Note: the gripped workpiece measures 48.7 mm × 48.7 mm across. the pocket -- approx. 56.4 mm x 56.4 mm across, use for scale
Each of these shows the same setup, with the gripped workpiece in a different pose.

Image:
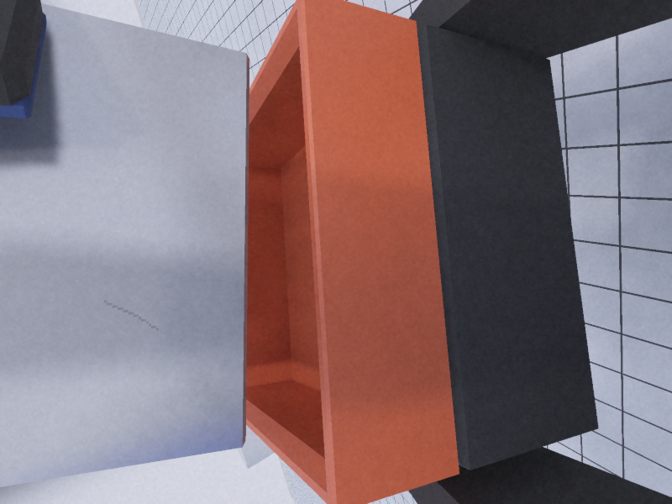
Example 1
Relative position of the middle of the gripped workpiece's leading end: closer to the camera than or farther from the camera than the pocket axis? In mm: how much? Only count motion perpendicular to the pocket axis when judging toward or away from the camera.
closer, 2.6 mm
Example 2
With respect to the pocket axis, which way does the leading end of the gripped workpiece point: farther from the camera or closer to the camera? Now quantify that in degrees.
closer, 1°
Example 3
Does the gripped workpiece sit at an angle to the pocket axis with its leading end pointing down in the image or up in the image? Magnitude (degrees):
down, 3°
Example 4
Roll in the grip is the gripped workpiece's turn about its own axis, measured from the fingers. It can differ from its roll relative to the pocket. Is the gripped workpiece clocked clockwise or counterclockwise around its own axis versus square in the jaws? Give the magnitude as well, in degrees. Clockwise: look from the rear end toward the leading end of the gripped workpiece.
clockwise, 29°
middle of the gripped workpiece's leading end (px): (215, 258)
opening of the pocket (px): (249, 261)

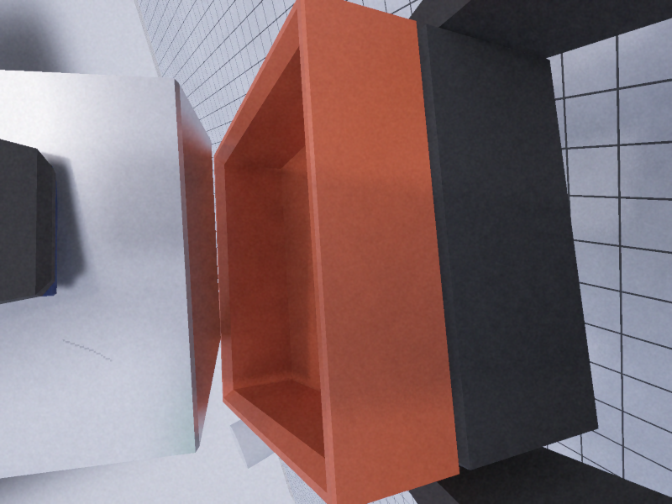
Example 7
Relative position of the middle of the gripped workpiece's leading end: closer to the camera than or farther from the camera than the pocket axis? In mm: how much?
farther, 2.5 mm
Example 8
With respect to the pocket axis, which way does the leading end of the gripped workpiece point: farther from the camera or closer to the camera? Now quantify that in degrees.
closer, 14°
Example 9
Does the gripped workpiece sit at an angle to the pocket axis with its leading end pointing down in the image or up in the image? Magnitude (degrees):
up, 1°
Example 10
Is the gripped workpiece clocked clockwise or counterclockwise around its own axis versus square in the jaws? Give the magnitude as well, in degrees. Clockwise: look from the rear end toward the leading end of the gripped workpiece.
clockwise, 13°
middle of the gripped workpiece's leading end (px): (207, 253)
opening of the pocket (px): (249, 261)

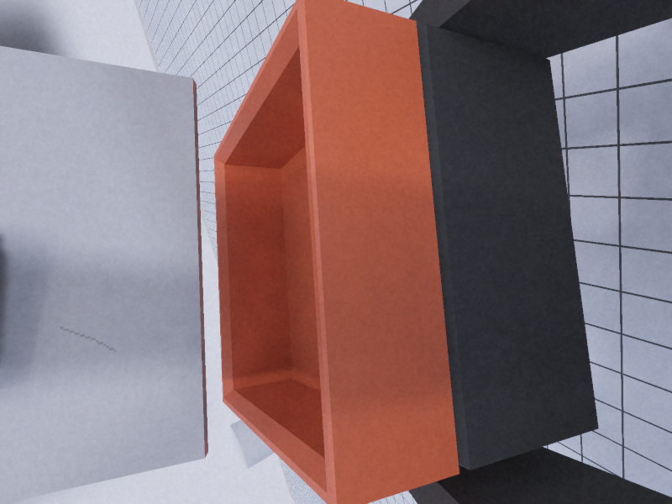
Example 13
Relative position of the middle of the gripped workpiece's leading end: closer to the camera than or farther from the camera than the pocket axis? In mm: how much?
farther, 2.1 mm
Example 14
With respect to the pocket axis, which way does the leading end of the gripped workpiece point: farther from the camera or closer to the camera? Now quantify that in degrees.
0°
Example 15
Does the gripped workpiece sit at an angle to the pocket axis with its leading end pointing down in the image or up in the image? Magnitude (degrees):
0°
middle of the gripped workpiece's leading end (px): (181, 274)
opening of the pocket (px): (249, 261)

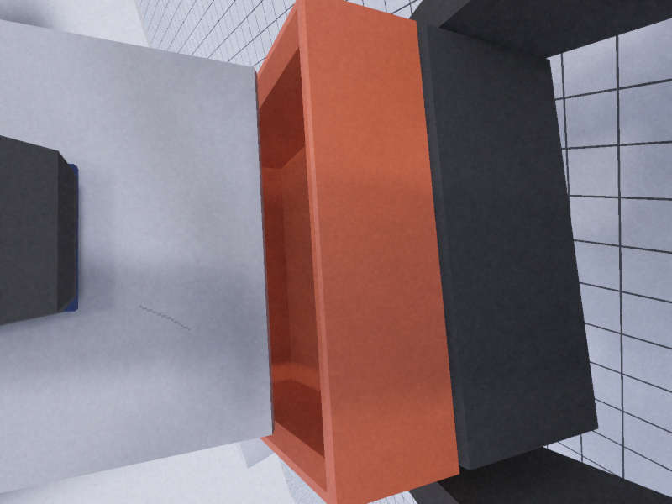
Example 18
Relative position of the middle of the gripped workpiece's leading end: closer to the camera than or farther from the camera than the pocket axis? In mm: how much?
0.0 mm
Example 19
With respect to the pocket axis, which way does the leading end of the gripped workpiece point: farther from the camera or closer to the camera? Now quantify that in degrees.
0°
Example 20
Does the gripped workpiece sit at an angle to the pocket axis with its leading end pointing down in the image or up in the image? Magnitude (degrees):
0°
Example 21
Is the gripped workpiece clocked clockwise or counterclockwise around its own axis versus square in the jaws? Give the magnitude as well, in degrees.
0°
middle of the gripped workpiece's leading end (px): (228, 261)
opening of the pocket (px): (249, 261)

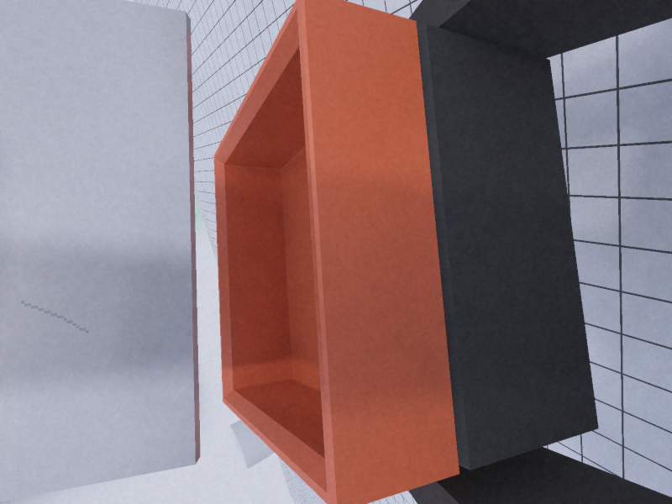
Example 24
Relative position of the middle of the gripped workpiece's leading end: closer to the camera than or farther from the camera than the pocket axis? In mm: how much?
closer, 6.9 mm
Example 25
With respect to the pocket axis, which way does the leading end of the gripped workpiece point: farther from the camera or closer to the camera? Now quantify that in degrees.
closer, 5°
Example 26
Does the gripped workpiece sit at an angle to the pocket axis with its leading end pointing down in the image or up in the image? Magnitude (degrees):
0°
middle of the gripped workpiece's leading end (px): (187, 252)
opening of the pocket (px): (249, 261)

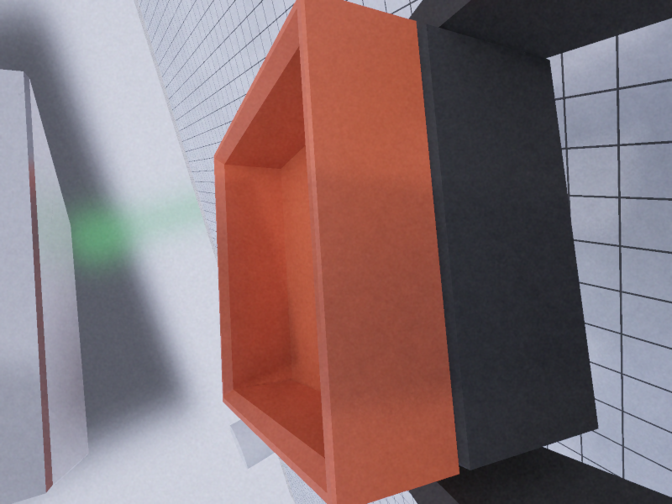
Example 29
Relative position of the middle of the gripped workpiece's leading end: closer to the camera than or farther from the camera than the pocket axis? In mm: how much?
farther, 1.9 mm
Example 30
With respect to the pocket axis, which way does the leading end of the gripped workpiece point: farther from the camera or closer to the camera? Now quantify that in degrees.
farther, 2°
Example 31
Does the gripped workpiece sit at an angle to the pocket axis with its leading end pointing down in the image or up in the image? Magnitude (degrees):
up, 5°
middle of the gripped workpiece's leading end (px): (65, 304)
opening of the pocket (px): (249, 261)

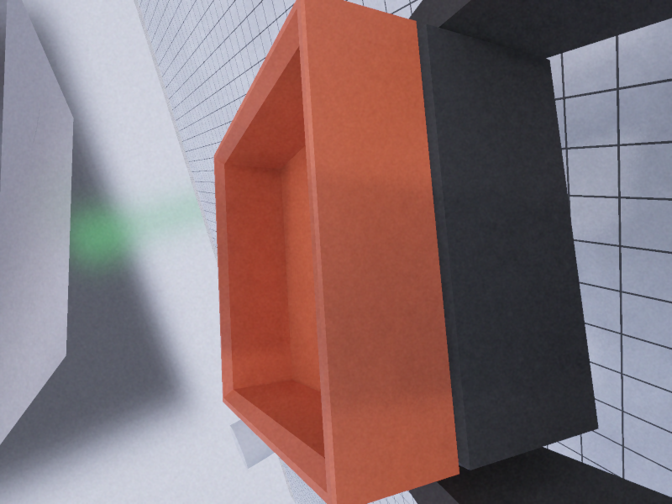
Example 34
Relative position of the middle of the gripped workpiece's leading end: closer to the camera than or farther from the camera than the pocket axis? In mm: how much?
closer, 2.7 mm
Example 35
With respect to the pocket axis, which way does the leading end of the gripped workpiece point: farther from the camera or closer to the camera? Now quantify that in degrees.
closer, 1°
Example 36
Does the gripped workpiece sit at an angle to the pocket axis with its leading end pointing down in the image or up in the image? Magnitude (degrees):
down, 2°
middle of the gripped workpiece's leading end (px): (46, 227)
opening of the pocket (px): (249, 261)

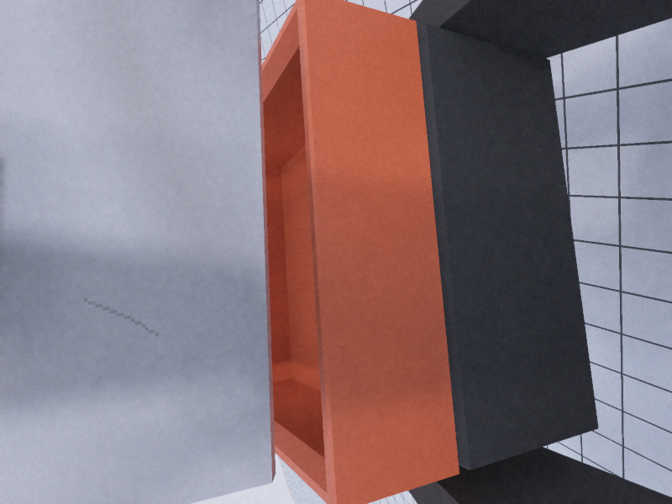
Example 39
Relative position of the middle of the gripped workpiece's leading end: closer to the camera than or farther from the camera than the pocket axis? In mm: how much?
closer, 14.1 mm
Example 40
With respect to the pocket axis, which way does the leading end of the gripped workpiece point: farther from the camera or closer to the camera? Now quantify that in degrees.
farther, 1°
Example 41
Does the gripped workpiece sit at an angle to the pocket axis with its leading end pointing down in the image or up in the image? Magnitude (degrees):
down, 1°
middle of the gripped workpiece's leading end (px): (218, 250)
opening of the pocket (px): (249, 261)
